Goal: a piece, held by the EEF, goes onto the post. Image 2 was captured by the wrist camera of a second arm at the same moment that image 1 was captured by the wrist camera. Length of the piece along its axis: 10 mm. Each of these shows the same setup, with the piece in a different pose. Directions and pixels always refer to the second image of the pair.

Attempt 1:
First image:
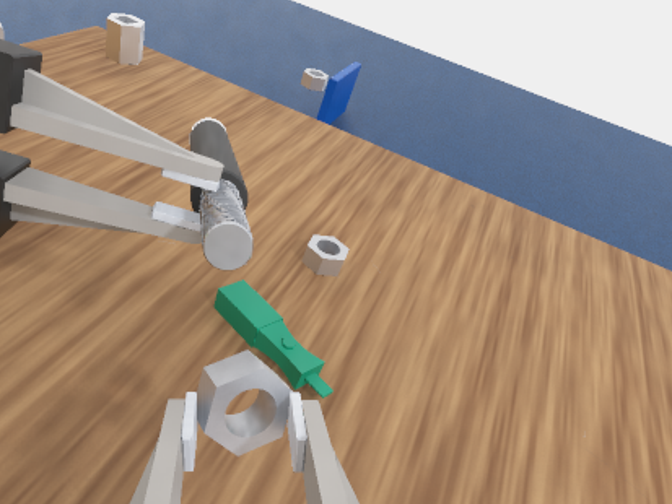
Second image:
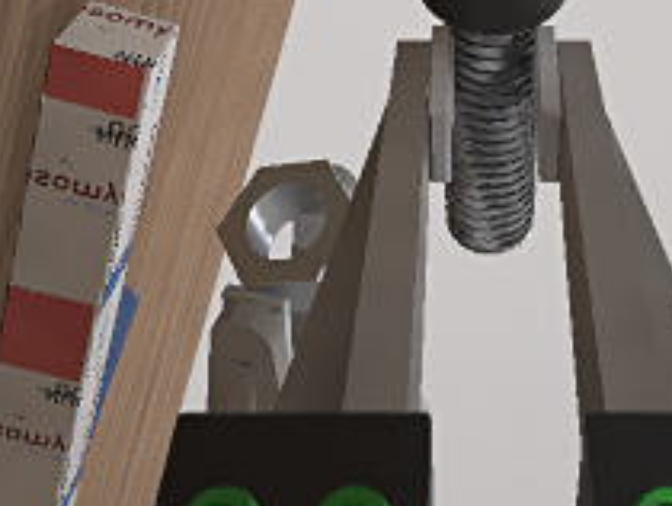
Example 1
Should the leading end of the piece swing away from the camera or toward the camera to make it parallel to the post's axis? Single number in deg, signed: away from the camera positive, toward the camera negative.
12
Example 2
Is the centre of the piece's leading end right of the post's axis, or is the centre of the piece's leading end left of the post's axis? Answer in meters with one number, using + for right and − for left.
-0.0284
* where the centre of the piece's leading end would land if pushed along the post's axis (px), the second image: [278, 164]
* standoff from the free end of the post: 0.0117 m

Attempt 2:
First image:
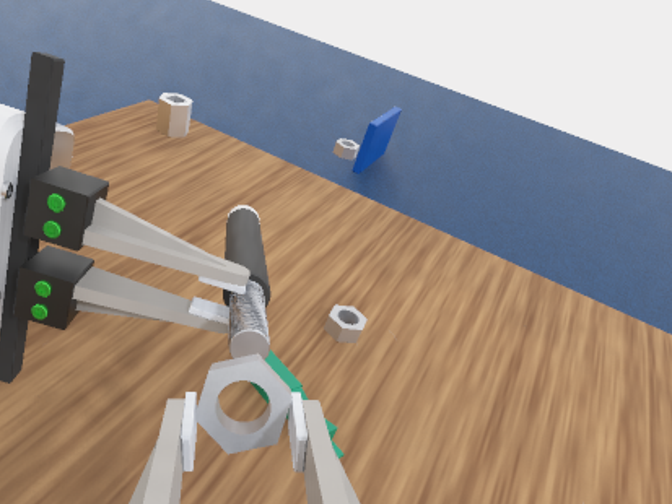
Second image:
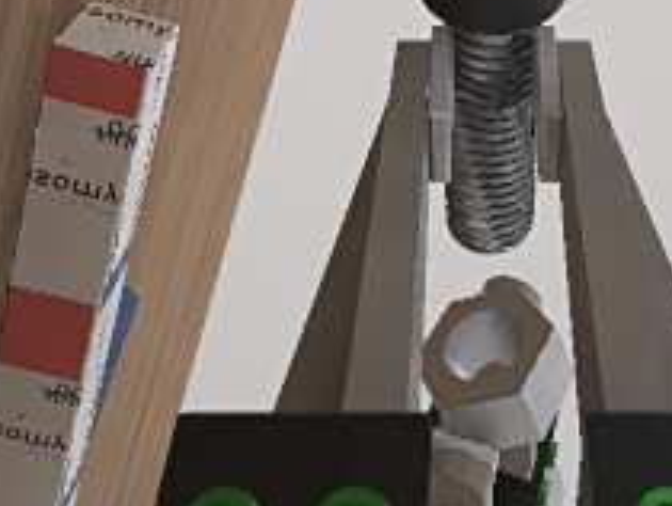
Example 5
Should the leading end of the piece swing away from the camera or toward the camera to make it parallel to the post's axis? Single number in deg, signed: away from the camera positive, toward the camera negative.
-8
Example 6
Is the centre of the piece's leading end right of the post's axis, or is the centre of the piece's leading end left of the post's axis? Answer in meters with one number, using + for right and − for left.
-0.0007
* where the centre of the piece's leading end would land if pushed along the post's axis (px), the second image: [484, 231]
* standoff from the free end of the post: 0.0246 m

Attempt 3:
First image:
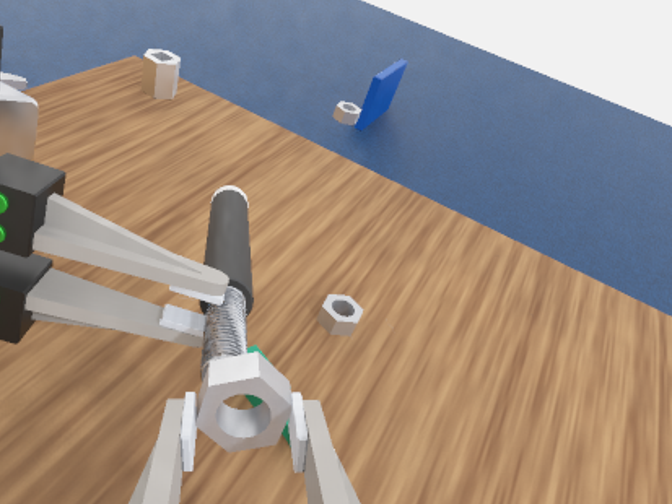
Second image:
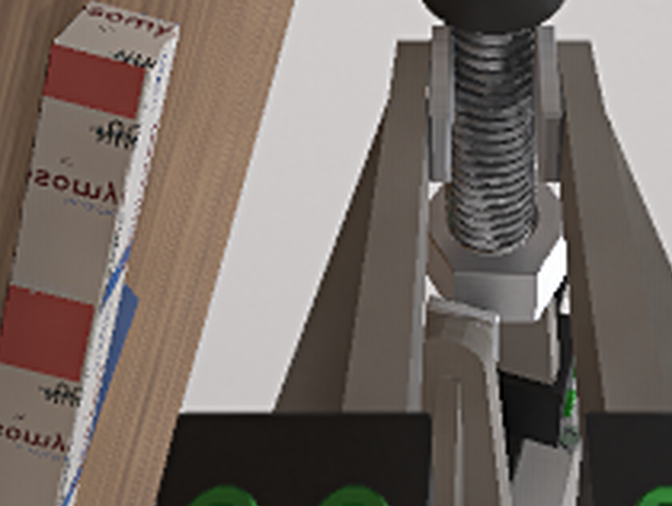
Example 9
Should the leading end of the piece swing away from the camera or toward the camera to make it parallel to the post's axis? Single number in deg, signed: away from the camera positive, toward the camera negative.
0
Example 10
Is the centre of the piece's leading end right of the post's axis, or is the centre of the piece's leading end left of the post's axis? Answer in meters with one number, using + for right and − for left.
0.0007
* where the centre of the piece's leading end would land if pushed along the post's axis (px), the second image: [495, 194]
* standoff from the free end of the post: 0.0043 m

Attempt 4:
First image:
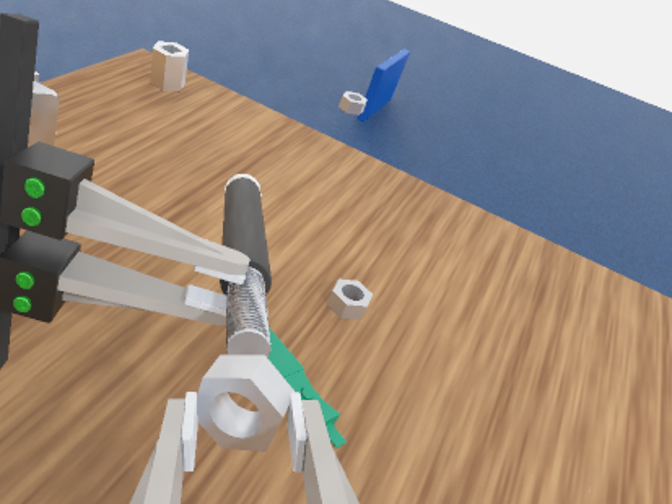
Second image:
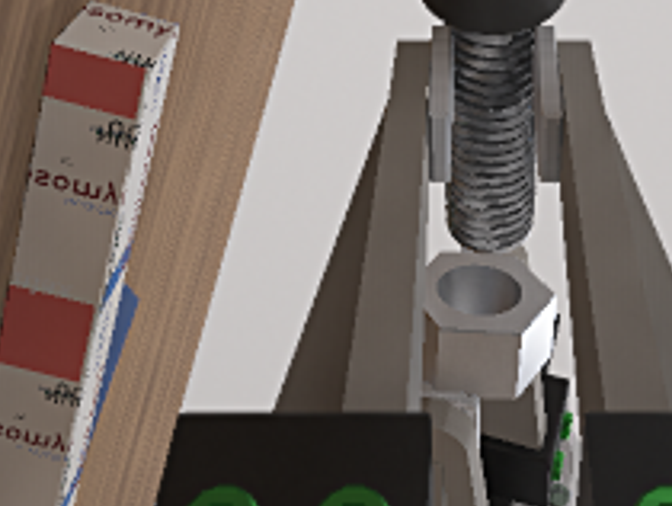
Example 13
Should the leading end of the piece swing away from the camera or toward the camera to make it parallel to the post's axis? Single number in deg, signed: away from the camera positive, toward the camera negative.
-20
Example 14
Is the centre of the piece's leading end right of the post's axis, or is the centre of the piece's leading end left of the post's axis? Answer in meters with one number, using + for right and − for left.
-0.0013
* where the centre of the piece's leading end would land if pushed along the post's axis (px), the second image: [479, 217]
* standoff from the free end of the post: 0.0154 m

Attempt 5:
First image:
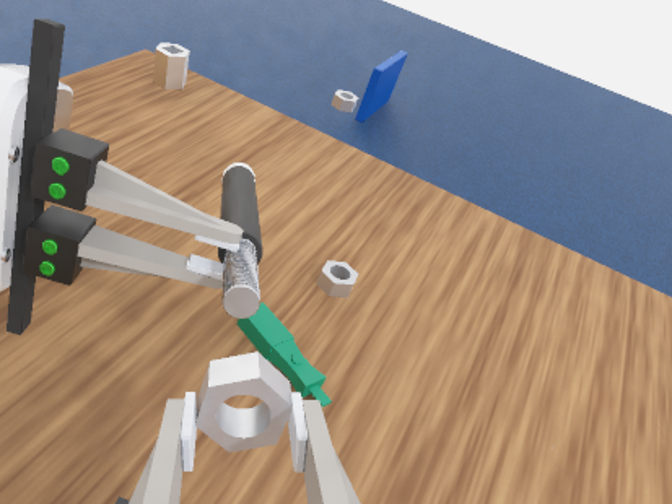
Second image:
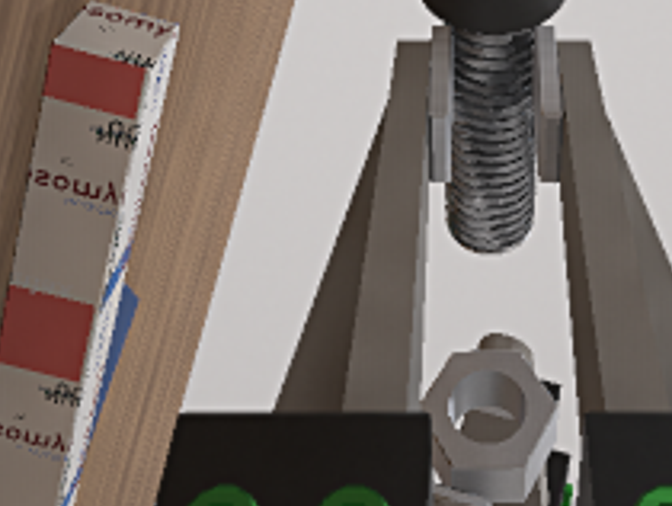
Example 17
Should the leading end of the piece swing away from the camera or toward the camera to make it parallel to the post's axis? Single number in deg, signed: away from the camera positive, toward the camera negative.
0
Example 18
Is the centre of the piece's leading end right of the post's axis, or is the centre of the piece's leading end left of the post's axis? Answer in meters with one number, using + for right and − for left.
0.0001
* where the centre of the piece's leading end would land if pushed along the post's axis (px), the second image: [490, 221]
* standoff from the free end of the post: 0.0436 m

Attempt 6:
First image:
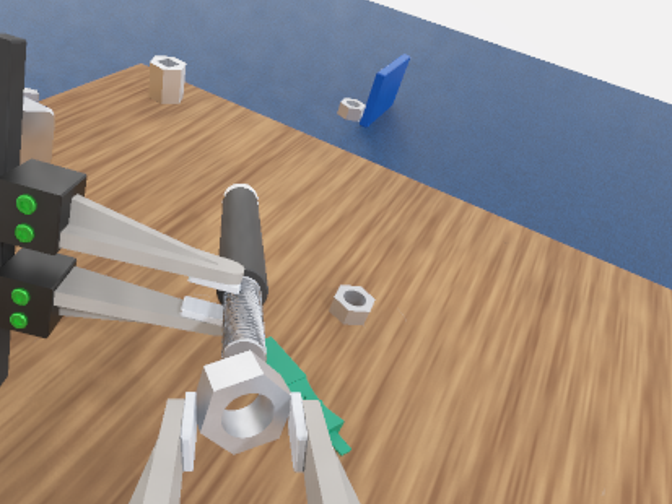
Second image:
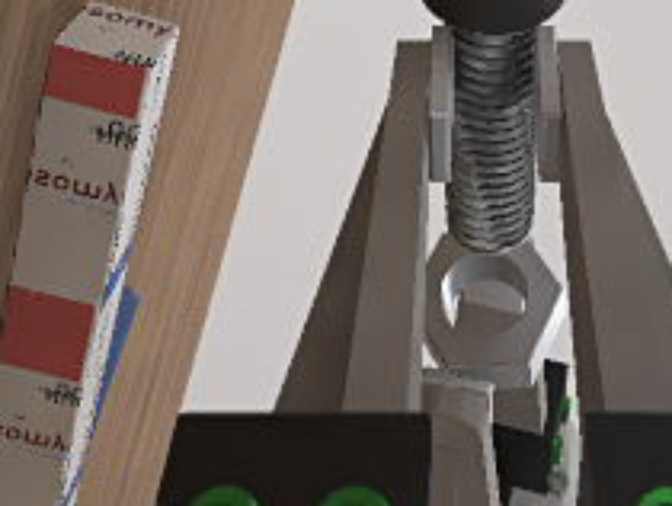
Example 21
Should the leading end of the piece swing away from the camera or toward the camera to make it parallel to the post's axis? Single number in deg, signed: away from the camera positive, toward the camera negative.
14
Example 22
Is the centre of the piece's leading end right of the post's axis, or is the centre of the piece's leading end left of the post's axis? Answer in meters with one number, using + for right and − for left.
-0.0006
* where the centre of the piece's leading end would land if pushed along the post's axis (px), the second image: [485, 232]
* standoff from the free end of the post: 0.0128 m
